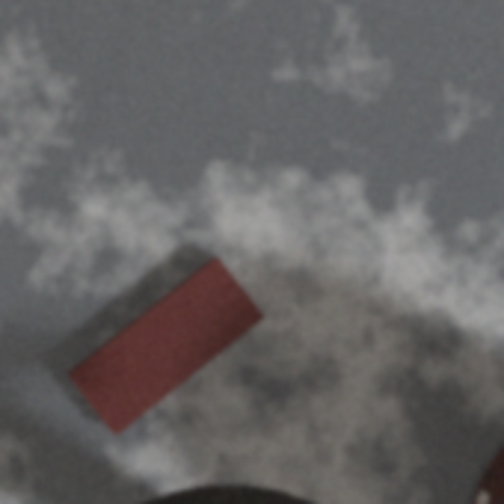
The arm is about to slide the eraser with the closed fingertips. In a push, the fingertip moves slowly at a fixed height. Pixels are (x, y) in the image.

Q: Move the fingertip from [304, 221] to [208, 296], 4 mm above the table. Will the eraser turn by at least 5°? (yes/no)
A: no
